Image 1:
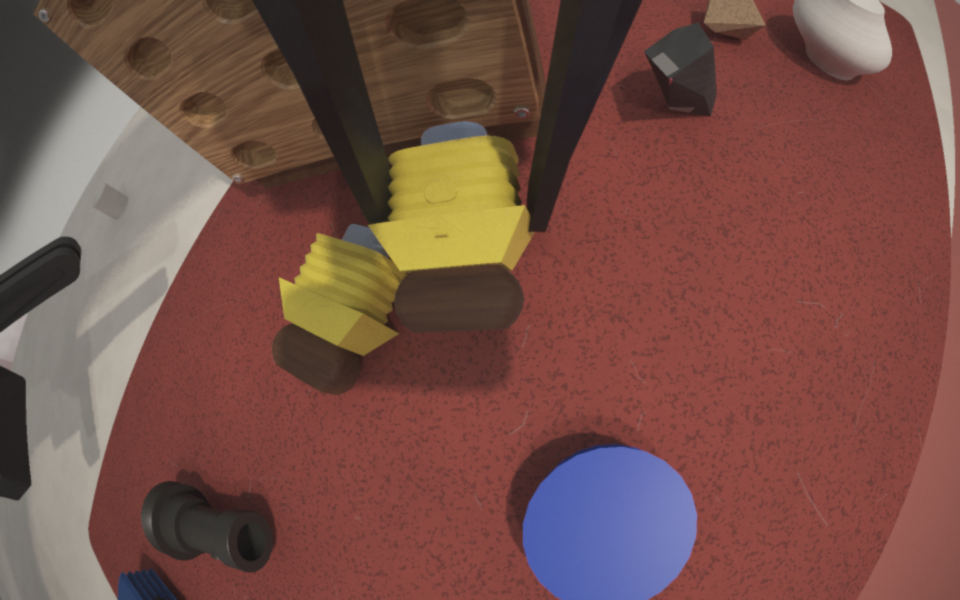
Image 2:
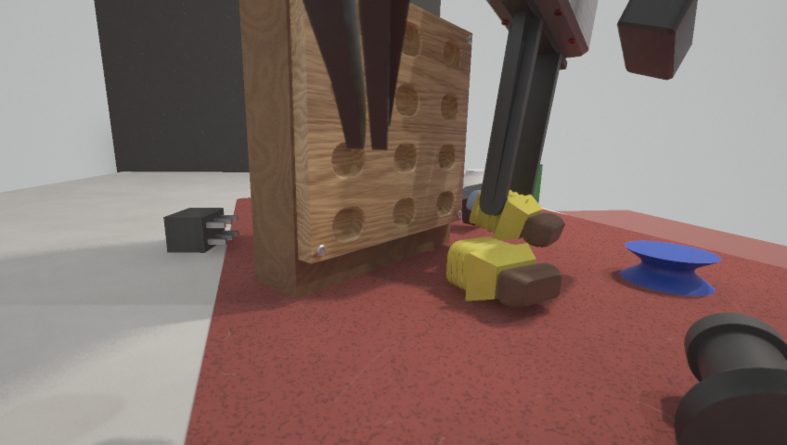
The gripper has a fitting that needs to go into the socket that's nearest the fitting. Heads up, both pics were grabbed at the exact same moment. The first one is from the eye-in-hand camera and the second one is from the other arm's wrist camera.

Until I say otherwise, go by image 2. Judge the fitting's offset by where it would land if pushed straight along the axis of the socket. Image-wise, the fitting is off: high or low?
High
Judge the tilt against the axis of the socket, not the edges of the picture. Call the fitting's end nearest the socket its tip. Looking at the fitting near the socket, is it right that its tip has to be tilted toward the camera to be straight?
No
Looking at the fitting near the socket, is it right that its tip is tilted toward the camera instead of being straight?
Yes
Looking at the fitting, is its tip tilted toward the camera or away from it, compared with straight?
toward
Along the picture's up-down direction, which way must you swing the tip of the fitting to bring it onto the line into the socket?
Downward
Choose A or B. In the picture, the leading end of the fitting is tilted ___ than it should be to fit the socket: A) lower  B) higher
B
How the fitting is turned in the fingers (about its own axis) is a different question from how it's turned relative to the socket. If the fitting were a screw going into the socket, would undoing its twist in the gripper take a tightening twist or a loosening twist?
It would take a tightening twist of 14 degrees.
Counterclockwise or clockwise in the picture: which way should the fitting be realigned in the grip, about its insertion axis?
clockwise
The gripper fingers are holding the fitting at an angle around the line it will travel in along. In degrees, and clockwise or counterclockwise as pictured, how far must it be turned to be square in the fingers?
14 degrees, clockwise
